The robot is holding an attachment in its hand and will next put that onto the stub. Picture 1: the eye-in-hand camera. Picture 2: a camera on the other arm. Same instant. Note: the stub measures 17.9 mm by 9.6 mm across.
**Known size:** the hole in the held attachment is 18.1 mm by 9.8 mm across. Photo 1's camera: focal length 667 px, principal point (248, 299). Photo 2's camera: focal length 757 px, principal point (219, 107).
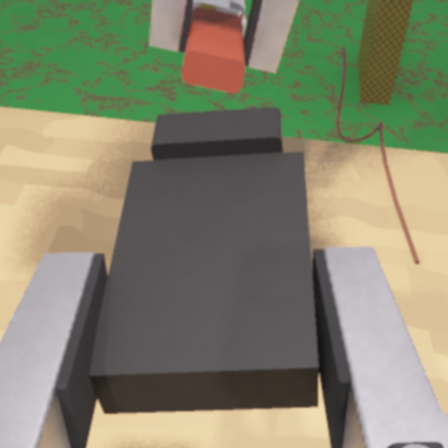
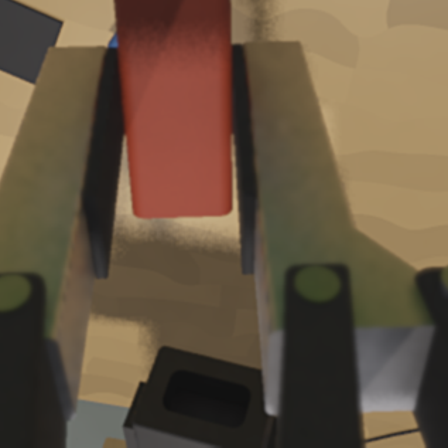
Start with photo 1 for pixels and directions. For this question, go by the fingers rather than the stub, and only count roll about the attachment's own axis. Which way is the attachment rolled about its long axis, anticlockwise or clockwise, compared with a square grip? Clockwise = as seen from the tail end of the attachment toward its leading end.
Anticlockwise
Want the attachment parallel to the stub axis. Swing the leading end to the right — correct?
No
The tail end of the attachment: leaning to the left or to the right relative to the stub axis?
Left
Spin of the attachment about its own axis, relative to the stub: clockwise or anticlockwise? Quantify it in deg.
Anticlockwise, 17°
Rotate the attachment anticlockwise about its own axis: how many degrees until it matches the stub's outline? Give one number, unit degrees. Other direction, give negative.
-17
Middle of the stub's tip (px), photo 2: (182, 201)
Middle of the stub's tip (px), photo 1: (213, 72)
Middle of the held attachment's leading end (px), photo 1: (222, 146)
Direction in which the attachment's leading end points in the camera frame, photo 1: [0.01, -0.75, 0.66]
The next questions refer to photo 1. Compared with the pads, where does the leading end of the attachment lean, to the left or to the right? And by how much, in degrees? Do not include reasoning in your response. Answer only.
Right, 2°
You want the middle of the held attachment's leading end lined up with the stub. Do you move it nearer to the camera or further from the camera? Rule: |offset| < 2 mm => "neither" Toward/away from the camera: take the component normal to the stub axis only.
neither
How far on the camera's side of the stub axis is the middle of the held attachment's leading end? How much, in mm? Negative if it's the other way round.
-0.6
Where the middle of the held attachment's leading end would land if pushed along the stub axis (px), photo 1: (223, 74)
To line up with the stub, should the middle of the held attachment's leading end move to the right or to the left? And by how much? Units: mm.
Left, 3.0 mm
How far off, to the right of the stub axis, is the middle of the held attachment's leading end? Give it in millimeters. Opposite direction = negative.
3.0
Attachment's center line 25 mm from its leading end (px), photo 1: (217, 219)
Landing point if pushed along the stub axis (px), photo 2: (199, 200)
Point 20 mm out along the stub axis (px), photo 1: (211, 96)
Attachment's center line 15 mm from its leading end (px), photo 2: (208, 431)
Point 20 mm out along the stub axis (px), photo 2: (186, 286)
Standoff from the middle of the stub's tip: 51.2 mm
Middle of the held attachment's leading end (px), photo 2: (206, 397)
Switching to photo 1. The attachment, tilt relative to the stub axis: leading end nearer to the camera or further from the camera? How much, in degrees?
Nearer, 12°
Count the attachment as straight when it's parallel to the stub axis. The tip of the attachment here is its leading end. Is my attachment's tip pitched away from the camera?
No.
